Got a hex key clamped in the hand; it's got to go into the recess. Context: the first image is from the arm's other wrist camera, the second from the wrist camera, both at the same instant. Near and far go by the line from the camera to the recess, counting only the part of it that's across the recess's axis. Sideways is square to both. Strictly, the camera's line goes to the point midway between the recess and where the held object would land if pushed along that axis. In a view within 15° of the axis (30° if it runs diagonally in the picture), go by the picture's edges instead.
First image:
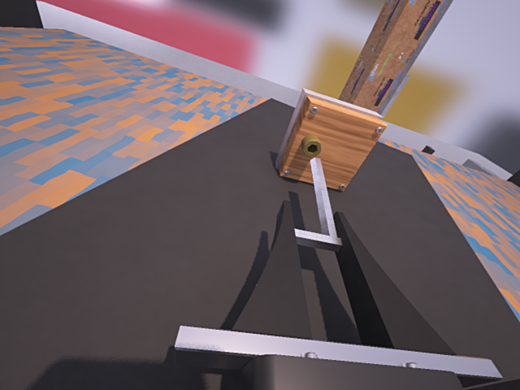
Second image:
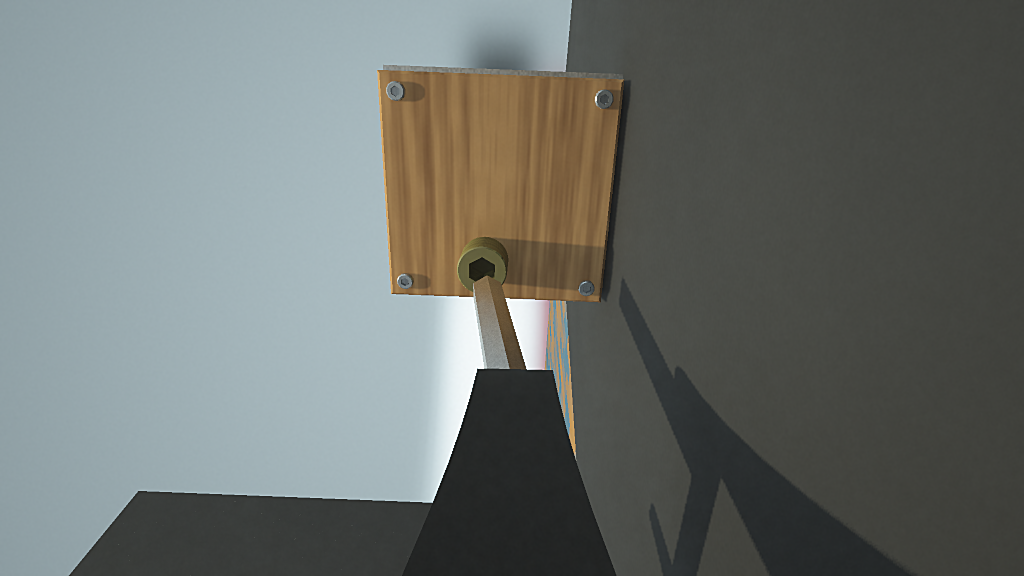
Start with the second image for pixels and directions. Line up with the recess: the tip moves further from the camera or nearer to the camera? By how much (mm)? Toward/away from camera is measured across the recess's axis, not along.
1 mm further

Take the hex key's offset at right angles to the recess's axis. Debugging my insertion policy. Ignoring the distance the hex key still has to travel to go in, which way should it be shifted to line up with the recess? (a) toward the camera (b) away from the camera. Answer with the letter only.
b
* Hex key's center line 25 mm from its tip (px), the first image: (319, 183)
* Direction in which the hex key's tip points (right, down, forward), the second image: [-0.14, -0.39, 0.91]

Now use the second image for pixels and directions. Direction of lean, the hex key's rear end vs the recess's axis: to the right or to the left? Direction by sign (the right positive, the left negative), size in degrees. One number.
9
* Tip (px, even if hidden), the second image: (486, 289)
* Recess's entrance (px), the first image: (312, 149)
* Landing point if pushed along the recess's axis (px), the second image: (490, 270)
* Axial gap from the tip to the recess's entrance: 16 mm
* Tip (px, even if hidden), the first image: (315, 161)
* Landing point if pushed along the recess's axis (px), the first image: (311, 152)
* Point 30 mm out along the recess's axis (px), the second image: (471, 311)
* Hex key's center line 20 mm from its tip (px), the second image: (494, 321)
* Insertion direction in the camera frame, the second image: [0.02, -0.37, 0.93]
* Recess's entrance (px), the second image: (481, 271)
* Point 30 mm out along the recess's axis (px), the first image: (320, 168)

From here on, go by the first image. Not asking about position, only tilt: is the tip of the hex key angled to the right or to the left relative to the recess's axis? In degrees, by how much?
7 deg right
